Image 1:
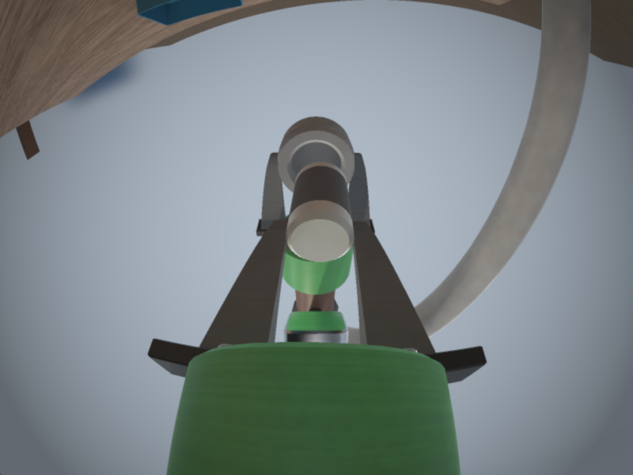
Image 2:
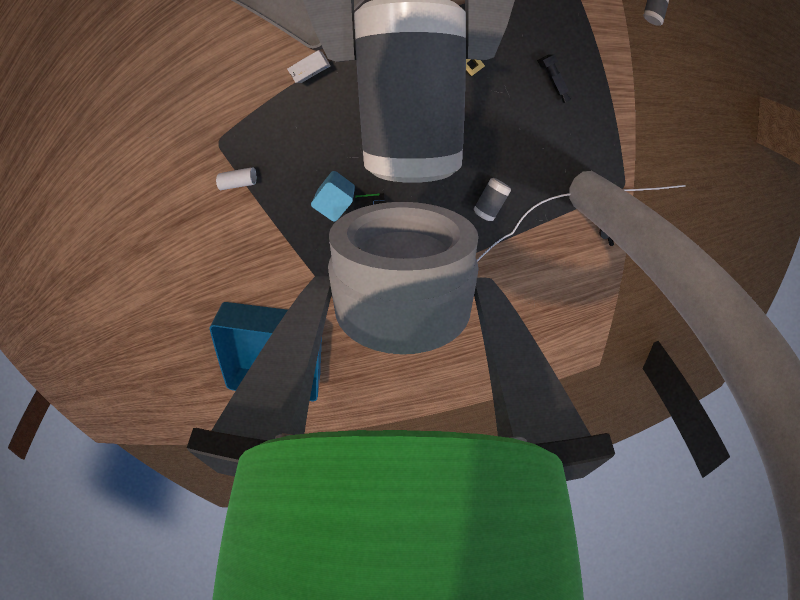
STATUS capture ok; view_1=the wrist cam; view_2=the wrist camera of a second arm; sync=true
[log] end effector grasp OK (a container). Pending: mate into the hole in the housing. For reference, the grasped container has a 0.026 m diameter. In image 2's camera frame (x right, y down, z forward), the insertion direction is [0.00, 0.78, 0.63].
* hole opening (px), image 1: [316, 167]
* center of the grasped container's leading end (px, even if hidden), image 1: [321, 182]
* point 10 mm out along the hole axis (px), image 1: [316, 174]
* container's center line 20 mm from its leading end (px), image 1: [320, 205]
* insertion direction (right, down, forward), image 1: [-0.01, -0.65, 0.76]
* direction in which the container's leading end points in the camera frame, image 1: [0.02, -0.67, 0.74]
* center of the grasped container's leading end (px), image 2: [413, 168]
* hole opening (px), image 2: [403, 229]
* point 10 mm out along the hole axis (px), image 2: [404, 197]
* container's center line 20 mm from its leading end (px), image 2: [411, 95]
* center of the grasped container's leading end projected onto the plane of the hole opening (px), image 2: [411, 229]
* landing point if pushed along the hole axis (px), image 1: [320, 167]
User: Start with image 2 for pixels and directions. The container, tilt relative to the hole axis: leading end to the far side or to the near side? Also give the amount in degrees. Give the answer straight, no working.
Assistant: 2° to the far side
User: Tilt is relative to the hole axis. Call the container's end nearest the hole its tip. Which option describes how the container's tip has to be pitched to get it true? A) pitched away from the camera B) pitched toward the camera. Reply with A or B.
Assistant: B
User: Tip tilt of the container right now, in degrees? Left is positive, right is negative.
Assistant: -2°
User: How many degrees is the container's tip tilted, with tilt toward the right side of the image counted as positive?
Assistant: 2°
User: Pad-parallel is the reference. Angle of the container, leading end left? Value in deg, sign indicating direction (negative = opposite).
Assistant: 0
